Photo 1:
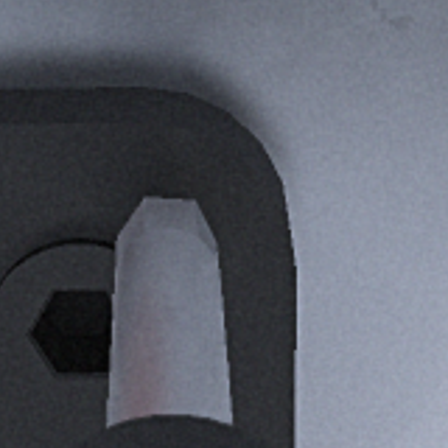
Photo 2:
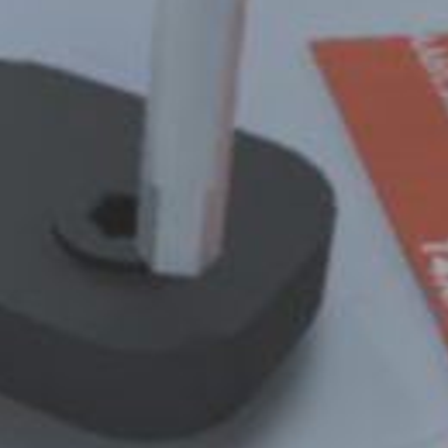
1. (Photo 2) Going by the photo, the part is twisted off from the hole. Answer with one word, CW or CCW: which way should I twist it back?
CCW
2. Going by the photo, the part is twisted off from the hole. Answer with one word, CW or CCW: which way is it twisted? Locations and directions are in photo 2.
CW
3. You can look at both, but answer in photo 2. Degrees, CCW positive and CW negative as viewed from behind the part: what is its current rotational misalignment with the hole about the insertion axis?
-5°
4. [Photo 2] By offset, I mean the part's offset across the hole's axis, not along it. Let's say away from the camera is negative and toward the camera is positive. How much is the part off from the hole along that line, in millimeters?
+10.4 mm
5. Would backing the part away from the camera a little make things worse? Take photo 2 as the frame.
No
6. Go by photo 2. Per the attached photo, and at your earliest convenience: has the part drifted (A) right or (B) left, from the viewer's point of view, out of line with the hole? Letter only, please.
A
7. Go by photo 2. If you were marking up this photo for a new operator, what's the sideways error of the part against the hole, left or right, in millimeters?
Right, 4.9 mm
